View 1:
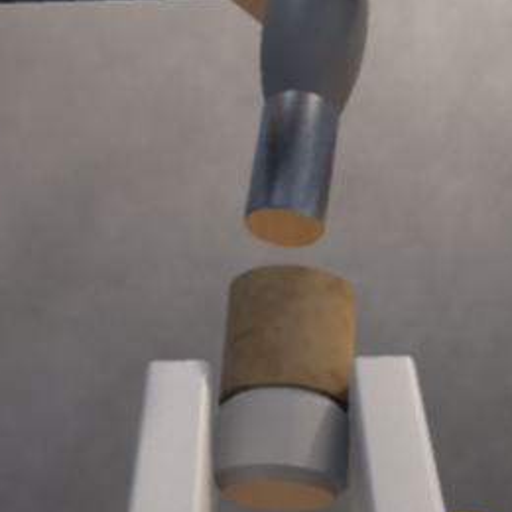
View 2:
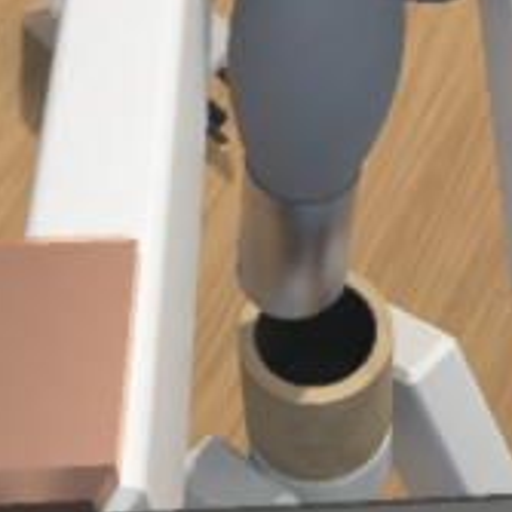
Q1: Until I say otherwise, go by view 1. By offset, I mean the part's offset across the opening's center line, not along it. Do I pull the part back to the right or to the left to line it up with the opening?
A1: right

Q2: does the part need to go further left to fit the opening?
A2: no

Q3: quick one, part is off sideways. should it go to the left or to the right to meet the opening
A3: to the right

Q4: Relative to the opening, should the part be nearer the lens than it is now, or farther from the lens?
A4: Nearer

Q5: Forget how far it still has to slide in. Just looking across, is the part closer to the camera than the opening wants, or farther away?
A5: farther away

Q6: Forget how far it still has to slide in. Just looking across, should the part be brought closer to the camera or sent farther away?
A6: closer

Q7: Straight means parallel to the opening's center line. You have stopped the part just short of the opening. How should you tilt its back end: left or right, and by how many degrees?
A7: Left, 4°

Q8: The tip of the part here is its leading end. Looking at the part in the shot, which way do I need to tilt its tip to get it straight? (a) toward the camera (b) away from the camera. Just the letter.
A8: a

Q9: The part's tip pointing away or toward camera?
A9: away

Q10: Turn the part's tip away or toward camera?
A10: toward
